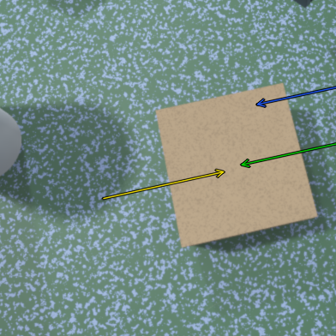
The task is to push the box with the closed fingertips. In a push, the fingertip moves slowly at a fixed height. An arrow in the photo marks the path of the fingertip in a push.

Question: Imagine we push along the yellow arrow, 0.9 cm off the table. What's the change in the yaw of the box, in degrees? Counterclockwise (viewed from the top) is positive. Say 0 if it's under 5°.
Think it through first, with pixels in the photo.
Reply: The push goes from (103, 198) to (223, 171).
In the photo, it goes mostly right.
The center of mass is at (235, 168).
The push's line passes through the center of mass.
Pushing right, through the center of mass, slides it with almost no turn.
Answer: 0
